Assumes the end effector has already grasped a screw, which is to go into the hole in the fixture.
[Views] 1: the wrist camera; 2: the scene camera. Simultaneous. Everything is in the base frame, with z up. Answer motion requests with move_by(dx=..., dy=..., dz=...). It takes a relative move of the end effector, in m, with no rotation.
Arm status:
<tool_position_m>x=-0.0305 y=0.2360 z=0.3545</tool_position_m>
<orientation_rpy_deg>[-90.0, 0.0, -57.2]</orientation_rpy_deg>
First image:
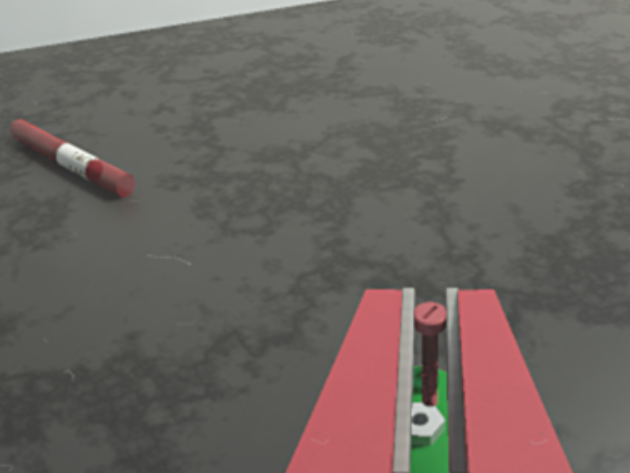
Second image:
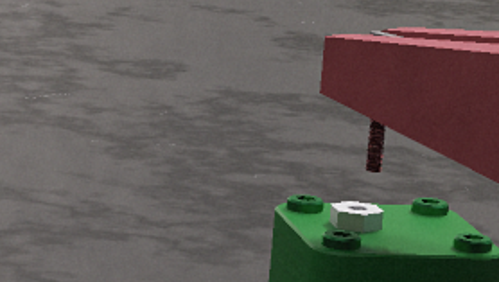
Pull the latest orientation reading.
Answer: [-90.0, 0.0, -57.2]
